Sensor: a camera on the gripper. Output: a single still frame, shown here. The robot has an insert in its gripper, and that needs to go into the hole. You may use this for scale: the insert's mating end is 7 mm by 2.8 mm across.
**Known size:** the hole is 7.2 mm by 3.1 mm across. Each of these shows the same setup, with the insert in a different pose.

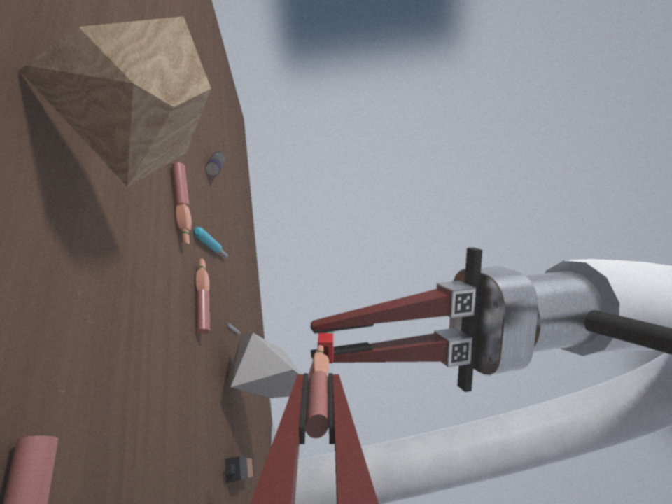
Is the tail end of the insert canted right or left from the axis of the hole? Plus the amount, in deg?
Right, 1°

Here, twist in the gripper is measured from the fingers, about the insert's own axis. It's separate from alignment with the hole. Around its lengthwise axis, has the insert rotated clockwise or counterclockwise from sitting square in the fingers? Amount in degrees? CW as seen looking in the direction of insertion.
Clockwise, 17°

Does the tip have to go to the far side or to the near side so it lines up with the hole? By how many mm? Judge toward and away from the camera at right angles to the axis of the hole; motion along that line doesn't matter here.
Far side, 3 mm
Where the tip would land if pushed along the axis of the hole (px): (319, 347)

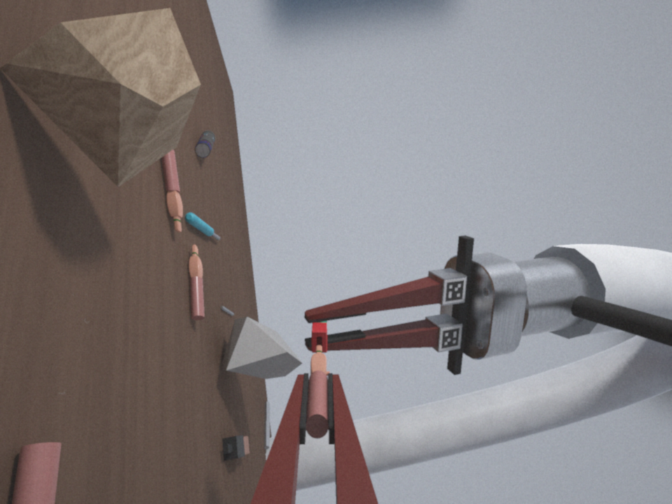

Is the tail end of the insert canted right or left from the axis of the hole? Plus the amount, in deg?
0°

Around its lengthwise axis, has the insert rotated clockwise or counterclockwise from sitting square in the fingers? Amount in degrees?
0°

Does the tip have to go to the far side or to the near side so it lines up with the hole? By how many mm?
0 mm
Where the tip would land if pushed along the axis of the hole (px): (319, 342)

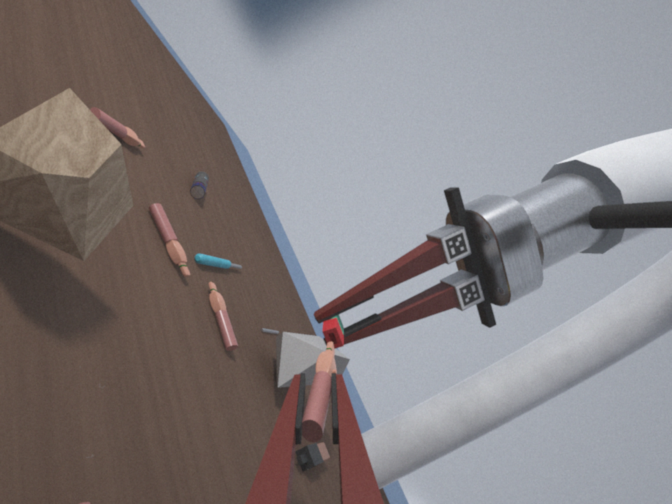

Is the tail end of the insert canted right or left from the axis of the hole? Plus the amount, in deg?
Left, 6°

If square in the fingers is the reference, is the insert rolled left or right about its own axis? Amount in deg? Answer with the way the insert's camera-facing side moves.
Left, 11°

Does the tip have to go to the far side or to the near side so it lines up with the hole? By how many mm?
Far side, 1 mm
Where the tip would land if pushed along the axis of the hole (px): (331, 336)

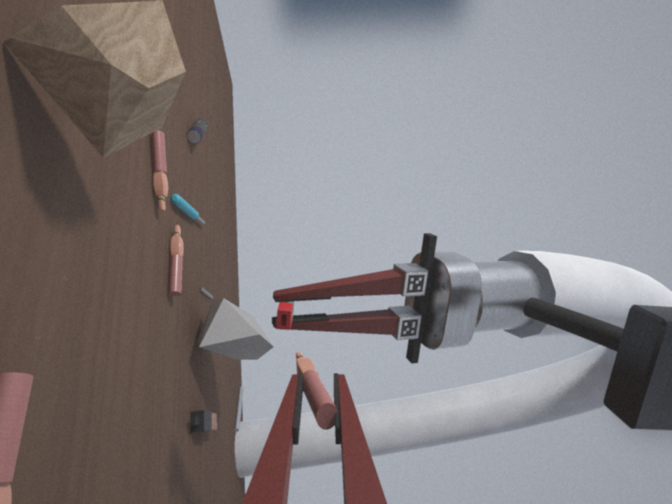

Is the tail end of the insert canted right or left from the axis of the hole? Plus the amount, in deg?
Right, 13°

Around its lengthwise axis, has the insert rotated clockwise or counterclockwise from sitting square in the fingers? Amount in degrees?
Counterclockwise, 3°

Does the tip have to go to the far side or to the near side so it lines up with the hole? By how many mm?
Near side, 6 mm
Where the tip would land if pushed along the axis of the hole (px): (301, 332)

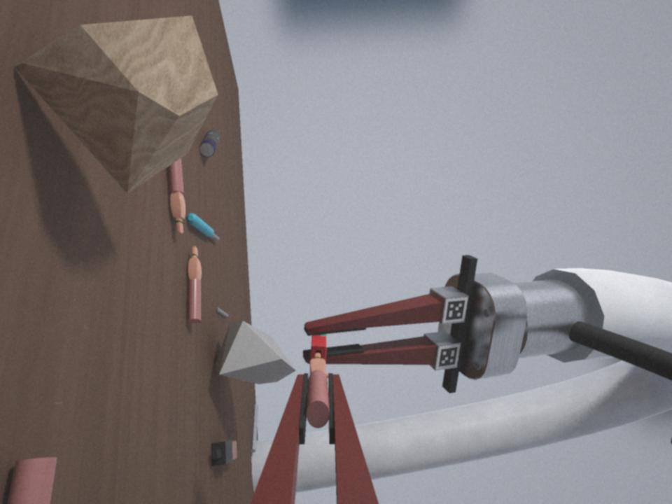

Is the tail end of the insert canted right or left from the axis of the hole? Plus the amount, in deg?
Right, 1°

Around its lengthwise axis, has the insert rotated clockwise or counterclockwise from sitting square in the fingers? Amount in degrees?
0°

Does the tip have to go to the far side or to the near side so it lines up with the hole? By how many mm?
Far side, 1 mm
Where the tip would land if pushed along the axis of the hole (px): (317, 353)

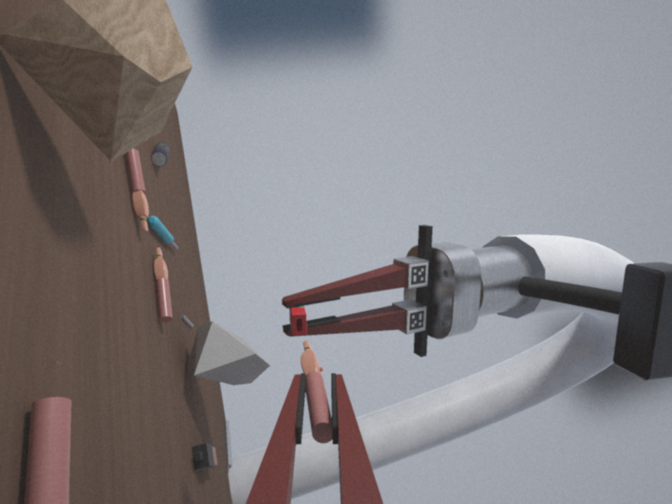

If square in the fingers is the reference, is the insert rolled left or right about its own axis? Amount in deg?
Left, 17°

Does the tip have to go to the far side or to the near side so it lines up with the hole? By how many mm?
Near side, 4 mm
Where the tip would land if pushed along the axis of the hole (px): (303, 330)
